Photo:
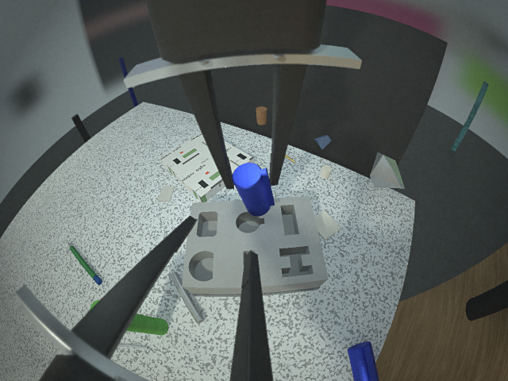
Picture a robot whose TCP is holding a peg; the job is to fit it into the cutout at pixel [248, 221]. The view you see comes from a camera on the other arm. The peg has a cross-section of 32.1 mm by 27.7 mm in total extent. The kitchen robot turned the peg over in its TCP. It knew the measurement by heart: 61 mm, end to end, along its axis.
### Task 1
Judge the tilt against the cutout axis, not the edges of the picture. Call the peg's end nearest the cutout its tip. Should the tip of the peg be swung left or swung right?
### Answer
It should be swung left.
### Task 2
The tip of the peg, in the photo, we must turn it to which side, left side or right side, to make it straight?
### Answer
left
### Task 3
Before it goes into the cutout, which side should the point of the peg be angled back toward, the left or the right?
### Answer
It should be angled back toward the left.
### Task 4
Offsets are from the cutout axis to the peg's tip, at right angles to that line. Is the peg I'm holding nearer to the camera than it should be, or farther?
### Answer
It's farther than it should be.
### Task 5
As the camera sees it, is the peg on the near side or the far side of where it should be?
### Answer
the far side
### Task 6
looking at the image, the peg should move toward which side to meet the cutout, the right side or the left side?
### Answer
the left side
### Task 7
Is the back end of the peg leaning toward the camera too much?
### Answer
Yes
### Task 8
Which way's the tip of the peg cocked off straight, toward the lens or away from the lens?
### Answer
Away
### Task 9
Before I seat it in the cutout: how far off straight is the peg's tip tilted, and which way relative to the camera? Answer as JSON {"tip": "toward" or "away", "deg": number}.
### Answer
{"tip": "away", "deg": 8}
